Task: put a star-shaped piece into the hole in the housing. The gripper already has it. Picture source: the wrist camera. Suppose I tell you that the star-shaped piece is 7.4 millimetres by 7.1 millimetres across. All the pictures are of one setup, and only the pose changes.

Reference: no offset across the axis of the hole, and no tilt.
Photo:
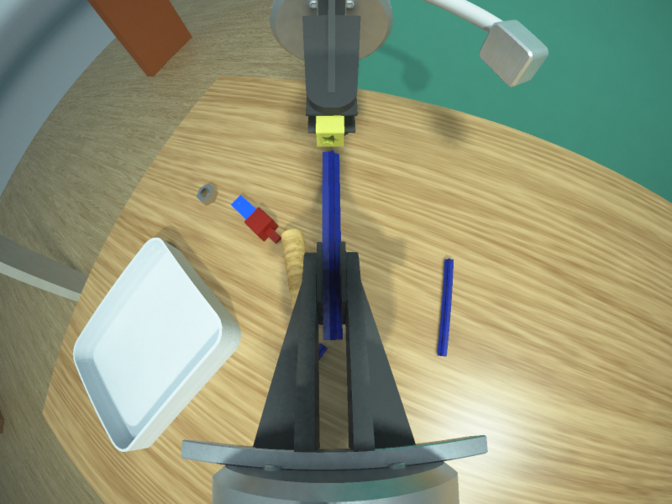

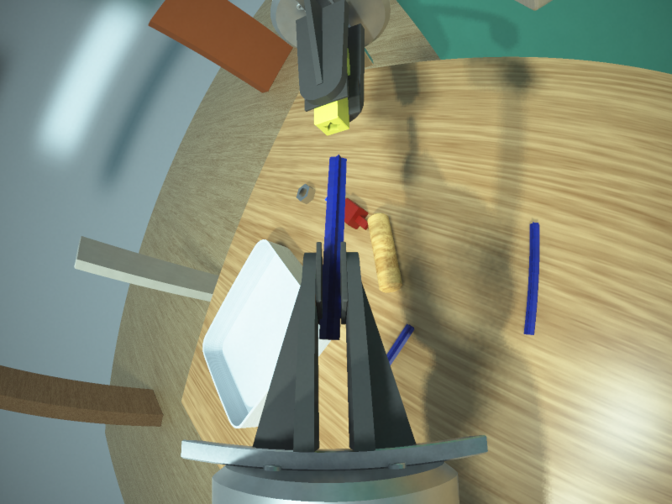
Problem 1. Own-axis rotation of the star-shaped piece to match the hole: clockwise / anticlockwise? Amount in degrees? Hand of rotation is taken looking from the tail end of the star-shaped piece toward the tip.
17.0° anticlockwise

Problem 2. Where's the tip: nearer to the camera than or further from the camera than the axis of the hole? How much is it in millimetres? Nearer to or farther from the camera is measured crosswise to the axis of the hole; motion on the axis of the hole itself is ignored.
1.3 mm further

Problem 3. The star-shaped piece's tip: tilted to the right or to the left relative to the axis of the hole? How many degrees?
4.1° right

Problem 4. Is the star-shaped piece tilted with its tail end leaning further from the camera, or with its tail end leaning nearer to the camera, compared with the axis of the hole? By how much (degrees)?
6.8° nearer
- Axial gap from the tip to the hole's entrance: 16.2 mm

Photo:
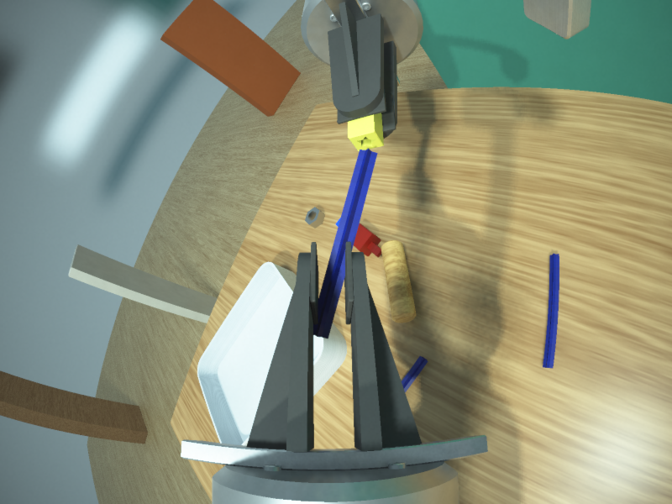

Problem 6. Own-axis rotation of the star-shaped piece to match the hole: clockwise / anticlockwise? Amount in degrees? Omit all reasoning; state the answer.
2.2° anticlockwise

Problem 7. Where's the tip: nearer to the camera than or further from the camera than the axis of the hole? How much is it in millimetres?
1.9 mm nearer

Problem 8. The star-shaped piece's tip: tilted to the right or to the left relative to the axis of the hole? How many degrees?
15.1° right

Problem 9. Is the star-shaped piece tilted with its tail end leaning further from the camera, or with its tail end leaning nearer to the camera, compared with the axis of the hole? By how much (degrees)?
7.9° further
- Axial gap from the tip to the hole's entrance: 6.7 mm

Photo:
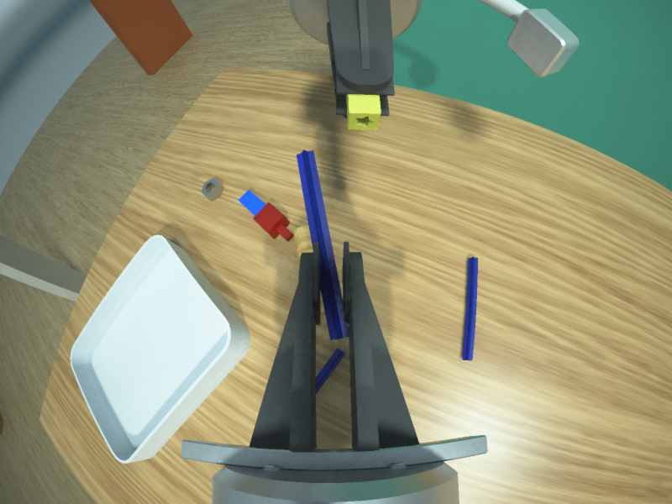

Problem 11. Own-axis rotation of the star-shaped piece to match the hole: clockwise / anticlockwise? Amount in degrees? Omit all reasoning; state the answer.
27.7° clockwise

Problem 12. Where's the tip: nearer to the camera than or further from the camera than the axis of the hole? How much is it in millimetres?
15.2 mm further

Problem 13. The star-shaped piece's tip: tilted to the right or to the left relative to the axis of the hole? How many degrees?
10.3° left

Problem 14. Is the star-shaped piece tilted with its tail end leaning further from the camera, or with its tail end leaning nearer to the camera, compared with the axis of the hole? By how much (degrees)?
2.6° further
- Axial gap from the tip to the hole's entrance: 5.2 mm

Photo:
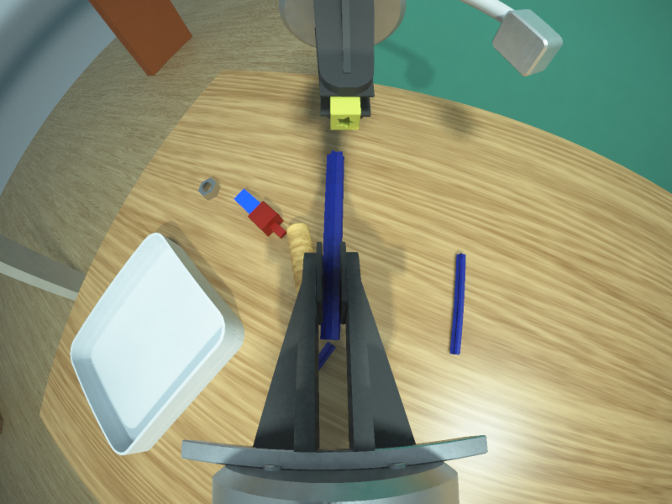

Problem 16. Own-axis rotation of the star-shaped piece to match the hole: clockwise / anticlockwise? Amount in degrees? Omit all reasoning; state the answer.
25.8° anticlockwise

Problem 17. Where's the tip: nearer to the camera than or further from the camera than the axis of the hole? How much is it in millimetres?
10.7 mm further

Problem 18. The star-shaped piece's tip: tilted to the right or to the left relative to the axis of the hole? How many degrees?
2.2° right

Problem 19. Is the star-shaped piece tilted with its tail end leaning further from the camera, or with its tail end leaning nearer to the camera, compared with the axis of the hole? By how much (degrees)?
0.2° nearer
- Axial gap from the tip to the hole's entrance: 9.1 mm

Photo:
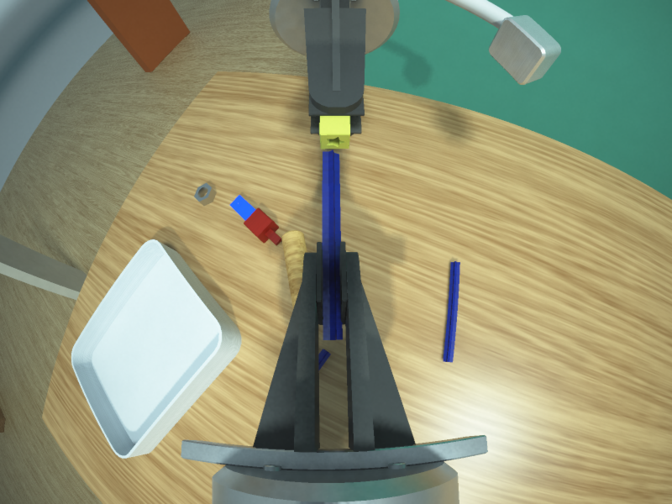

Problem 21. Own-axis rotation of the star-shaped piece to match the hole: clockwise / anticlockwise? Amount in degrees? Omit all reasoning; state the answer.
0.0°

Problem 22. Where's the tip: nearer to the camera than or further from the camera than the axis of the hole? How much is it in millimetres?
7.9 mm further

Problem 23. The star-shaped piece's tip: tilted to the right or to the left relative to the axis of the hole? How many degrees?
0.2° right

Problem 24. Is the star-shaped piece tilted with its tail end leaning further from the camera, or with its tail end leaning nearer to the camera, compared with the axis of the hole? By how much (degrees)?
1.0° nearer
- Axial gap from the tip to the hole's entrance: 1.1 mm

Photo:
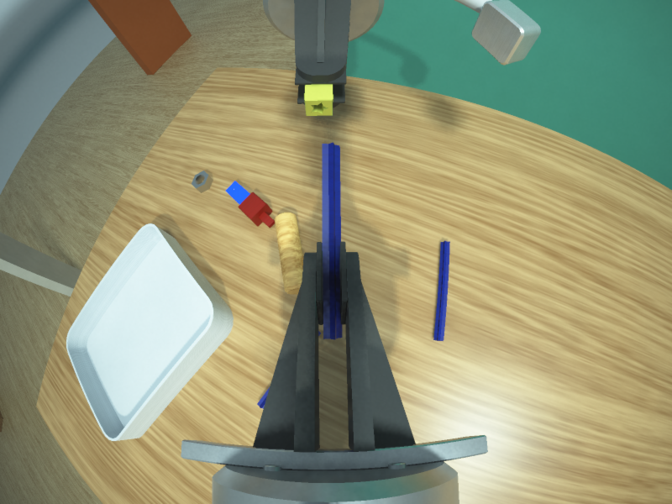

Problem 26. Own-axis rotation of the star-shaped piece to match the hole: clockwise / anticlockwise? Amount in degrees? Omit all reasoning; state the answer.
0.0°

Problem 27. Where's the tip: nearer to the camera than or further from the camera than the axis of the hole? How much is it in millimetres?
0.5 mm nearer

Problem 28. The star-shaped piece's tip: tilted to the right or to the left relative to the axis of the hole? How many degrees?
0.2° left

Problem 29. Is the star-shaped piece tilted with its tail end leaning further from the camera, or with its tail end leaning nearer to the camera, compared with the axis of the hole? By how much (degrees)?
9.8° further
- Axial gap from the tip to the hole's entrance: 20.0 mm

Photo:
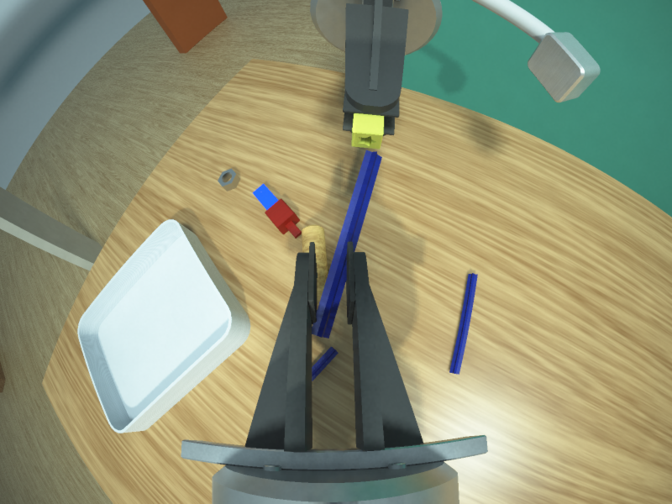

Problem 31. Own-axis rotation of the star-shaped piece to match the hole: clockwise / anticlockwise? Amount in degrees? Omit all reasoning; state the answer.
1.6° anticlockwise

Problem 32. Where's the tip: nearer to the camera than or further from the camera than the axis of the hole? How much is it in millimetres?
7.0 mm further

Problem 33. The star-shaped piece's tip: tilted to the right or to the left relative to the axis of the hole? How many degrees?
11.4° right

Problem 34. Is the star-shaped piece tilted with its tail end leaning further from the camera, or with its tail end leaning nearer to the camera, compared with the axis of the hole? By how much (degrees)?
2.2° further
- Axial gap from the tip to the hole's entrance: 2.0 mm
